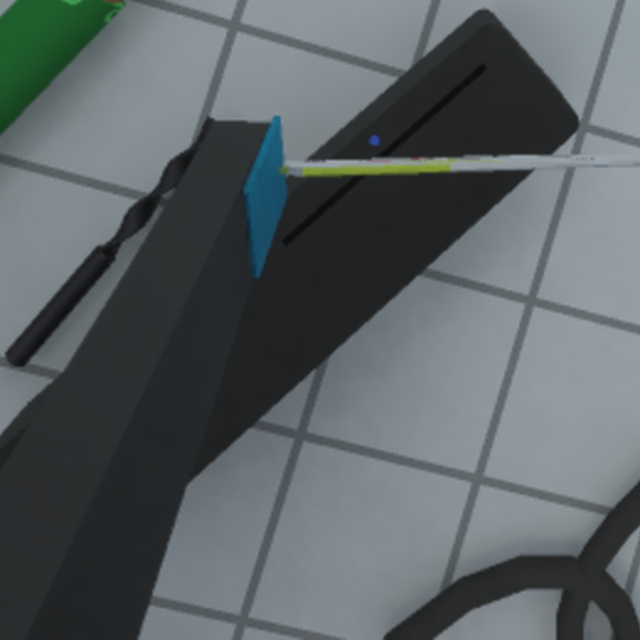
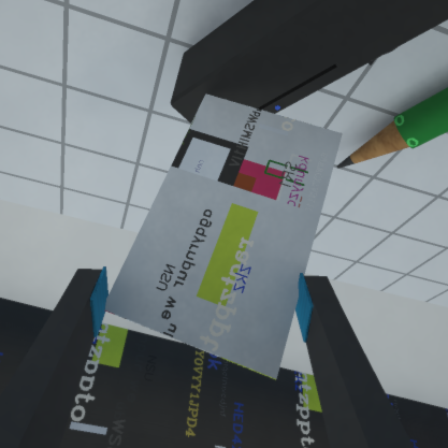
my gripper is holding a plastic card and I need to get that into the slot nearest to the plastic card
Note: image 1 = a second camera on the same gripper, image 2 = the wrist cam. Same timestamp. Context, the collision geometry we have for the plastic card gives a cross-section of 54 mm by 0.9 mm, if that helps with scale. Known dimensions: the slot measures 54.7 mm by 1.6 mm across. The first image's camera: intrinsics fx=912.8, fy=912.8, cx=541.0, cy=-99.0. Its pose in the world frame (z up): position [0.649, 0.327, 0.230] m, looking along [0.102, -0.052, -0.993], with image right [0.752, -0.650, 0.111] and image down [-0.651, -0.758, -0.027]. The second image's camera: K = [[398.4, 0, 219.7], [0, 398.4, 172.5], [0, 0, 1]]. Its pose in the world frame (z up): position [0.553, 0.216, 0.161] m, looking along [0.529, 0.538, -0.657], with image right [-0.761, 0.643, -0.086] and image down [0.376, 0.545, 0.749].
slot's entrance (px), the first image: (386, 153)
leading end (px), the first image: (384, 161)
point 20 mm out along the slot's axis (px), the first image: (379, 179)
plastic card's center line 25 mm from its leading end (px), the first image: (414, 162)
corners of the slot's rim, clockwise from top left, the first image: (284, 238), (480, 65), (484, 70), (289, 243)
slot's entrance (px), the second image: (272, 101)
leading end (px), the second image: (272, 113)
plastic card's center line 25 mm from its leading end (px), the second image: (251, 167)
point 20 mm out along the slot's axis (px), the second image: (272, 136)
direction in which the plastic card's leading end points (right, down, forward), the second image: [0.34, -0.83, 0.43]
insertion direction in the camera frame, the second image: [0.09, -0.75, 0.66]
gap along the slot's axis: 7.0 mm
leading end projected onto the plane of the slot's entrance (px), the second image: (272, 101)
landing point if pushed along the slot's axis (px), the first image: (386, 152)

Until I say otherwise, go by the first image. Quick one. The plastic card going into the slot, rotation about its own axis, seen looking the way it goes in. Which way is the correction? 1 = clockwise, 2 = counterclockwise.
2

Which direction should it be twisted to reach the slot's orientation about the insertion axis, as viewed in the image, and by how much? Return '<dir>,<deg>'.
counterclockwise,43

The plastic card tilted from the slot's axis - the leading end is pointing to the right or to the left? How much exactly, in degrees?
15 deg left

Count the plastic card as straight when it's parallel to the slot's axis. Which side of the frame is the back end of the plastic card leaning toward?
Right

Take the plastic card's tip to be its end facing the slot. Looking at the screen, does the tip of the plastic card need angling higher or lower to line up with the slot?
Higher
